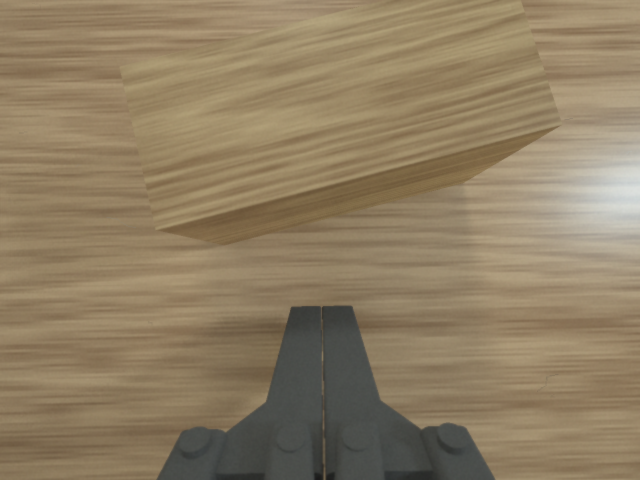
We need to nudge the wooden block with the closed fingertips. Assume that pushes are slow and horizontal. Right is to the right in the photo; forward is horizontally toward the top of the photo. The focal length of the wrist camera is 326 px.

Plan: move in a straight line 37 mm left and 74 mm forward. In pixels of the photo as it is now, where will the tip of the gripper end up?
(206, 98)

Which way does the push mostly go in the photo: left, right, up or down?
up

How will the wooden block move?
It slides, and turns clockwise by about 55° (seen from above).

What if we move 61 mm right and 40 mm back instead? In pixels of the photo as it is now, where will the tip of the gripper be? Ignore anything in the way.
(531, 473)
